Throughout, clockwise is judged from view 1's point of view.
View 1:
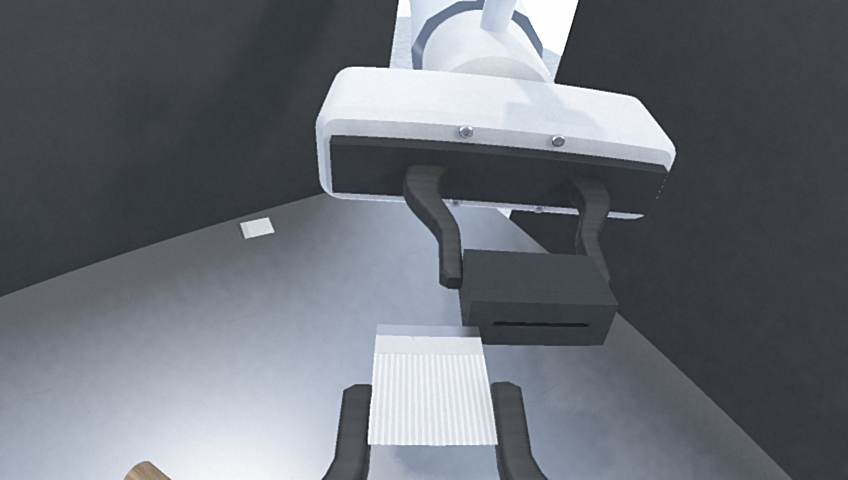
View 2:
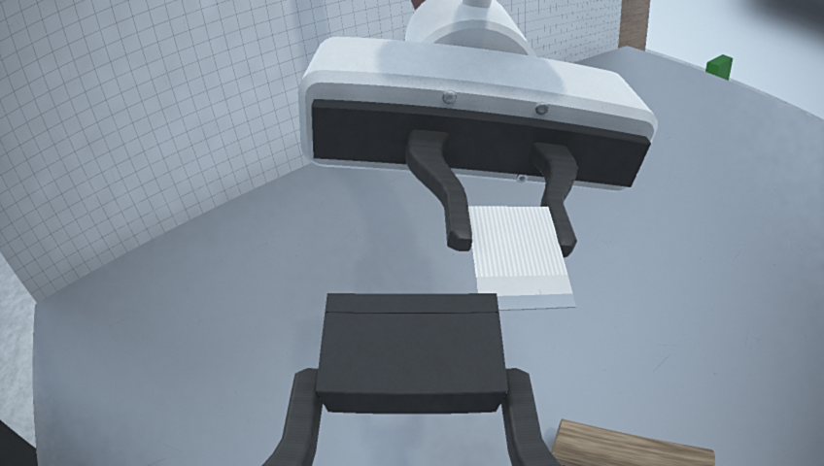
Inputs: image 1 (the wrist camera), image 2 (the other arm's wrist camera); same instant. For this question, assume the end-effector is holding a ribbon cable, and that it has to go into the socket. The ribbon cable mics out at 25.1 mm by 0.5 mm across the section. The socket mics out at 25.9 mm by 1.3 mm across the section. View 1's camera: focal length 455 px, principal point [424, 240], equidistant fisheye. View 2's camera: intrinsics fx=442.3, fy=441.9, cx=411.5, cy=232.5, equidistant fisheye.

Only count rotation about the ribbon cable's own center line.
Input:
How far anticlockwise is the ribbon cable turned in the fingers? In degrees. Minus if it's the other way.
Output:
-4

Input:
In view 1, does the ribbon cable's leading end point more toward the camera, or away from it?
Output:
Away
